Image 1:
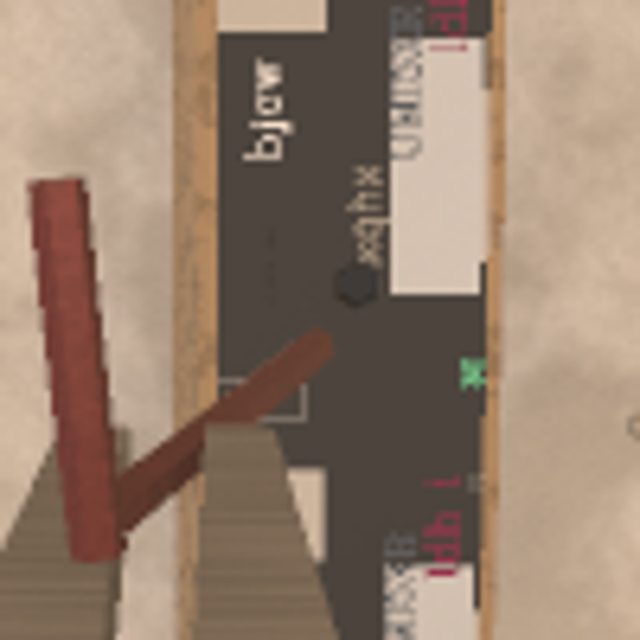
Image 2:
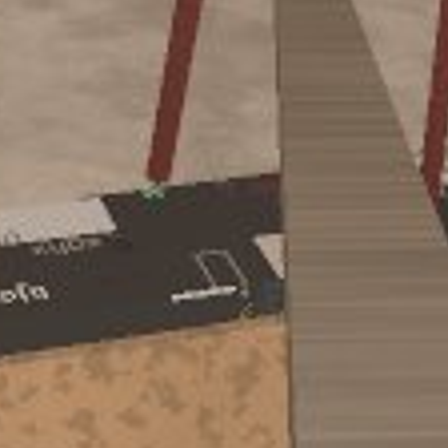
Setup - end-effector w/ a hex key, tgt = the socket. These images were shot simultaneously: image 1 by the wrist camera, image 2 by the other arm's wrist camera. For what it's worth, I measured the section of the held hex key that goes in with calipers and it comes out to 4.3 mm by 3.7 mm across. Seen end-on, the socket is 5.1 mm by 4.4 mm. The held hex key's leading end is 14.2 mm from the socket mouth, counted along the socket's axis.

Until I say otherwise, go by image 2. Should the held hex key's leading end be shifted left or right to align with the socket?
left

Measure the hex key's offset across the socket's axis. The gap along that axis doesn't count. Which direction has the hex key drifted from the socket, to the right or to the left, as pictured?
It has drifted to the right.

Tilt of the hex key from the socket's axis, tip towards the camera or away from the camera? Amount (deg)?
13.1 deg away

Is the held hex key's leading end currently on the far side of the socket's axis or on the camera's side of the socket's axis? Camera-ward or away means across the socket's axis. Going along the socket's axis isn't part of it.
camera's side

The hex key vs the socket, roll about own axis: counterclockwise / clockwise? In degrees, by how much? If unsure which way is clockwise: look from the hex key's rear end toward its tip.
Unclear from this view: probably between 2.0 deg clockwise and 38.0 deg counterclockwise. A closer look or another angle would help.

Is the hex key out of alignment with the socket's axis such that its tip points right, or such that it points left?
left

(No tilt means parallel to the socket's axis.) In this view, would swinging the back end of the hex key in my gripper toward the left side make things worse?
No
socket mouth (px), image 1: (358,285)
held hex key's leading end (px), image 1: (317,346)
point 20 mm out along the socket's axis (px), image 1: (366,313)
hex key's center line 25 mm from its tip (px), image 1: (258,394)
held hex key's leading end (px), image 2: (158,176)
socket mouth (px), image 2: (118,243)
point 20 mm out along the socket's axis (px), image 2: (121,131)
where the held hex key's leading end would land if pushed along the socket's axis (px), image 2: (154,255)
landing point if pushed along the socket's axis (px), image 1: (315,324)
